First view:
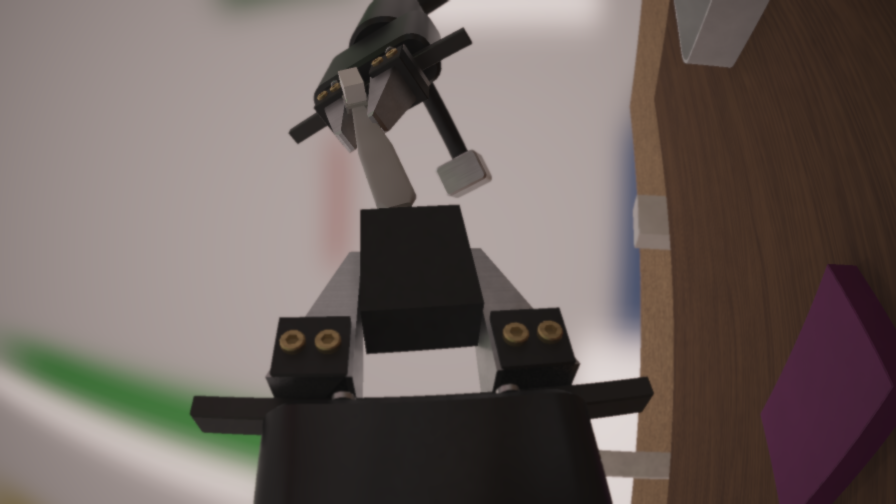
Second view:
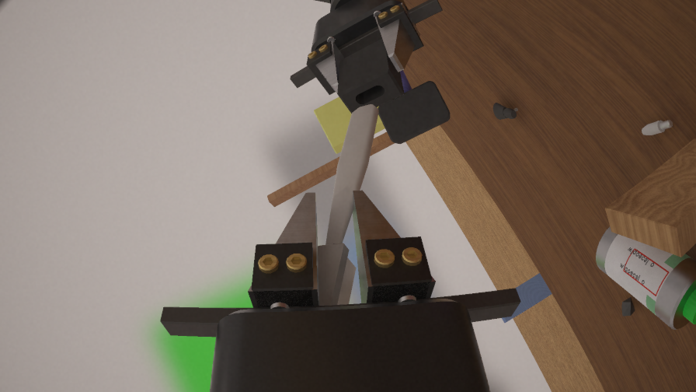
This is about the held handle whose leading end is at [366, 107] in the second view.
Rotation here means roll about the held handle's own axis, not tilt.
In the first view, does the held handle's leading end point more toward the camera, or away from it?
toward
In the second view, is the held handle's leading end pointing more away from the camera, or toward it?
away
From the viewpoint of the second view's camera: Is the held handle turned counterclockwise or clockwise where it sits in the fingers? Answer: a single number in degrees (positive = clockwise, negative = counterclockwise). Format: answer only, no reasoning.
-27
